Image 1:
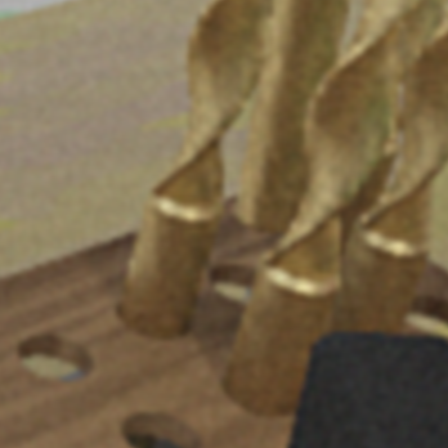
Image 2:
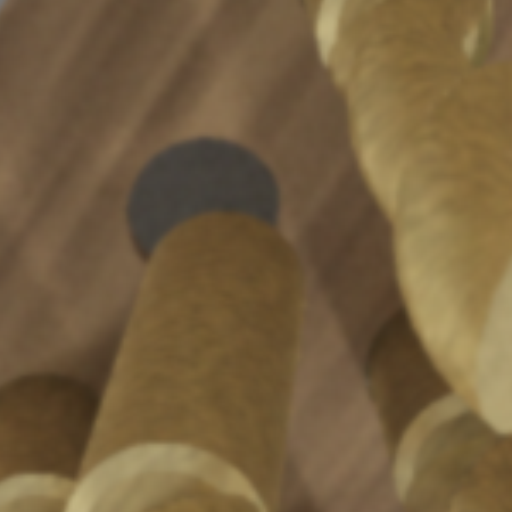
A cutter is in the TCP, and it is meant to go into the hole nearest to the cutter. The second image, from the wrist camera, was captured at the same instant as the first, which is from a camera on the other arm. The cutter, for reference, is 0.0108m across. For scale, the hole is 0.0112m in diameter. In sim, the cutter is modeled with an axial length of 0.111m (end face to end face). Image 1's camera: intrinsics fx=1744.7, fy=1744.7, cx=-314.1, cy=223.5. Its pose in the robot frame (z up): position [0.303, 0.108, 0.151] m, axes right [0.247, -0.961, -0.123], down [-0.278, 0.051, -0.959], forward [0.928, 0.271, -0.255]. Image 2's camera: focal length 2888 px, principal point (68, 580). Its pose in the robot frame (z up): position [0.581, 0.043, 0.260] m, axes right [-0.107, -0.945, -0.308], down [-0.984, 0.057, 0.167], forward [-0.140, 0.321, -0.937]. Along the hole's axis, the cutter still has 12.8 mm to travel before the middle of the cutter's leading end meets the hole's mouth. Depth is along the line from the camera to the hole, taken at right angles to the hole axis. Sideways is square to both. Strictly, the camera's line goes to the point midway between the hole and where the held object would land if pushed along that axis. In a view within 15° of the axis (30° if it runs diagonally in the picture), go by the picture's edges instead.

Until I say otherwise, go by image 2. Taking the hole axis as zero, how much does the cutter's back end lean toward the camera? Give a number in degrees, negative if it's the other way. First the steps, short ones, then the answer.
Leading end at (225, 286)
30 mm back along its center line: (193, 428)
If it were straight, that would be at (245, 432)
The difference has a component of 10.4 px toward the camera
At about 16.55 px/mm, that's 10.4 / 16.55 = 0.6 mm
Its back end leans asin(0.6 / 30) = 1° that way, so its leading end points away from the camera
=> +1

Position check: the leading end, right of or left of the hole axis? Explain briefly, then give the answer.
Leading end at (225, 286), hole at (205, 214)
Gap along the axis ≈ 12.8 mm
Pushed straight in, it lands at (218, 236)
Its miss has a component of 11.1 px right
Scale that way ≈ 14.15 px/mm
Offset = 11.1 / 14.15 = 0.8 mm
=> right

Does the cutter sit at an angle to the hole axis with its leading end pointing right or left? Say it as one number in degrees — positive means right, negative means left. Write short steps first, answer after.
Leading end at (225, 286)
30 mm back along its center line: (193, 428)
If it were straight, that would be at (245, 432)
The difference has a component of 51.8 px left
At about 17.52 px/mm, that's 51.8 / 17.52 = 3.0 mm
Its back end leans asin(3.0 / 30) = 6° that way, so its leading end points right
=> +6

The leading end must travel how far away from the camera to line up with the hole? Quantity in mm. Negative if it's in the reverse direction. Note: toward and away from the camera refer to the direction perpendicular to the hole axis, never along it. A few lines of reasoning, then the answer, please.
Image 2: leading end at (225, 286), hole at (205, 214)
Image 1: leading end at (270, 220), hole at (244, 282)
Let g be the gap along the axis, d the offset away from image 2's camera, and s the offset to the right in image 2
s ≈ 0.8 mm
In image 2 it looks 4.9 mm out along the axis: 0.26 g + 0.97 d - 0.01 s = 4.9
In image 1 it looks 10.3 mm out along the axis: 0.86 g - 0.5 d + 0.08 s = 10.3
Solving: g = 12.8 mm, d = 1.6 mm
=> -1.6

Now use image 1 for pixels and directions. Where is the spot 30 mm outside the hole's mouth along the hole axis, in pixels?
(294, 115)

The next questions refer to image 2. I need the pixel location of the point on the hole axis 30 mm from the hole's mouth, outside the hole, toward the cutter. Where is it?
(220, 339)

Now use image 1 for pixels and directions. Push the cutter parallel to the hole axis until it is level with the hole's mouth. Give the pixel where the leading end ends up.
(249, 289)

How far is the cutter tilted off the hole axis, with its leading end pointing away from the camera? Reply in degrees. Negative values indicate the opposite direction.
0

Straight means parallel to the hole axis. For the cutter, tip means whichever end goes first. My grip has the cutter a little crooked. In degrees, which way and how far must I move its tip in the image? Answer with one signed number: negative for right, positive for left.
6°

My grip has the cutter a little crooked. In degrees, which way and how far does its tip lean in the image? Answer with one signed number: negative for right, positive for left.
-6°
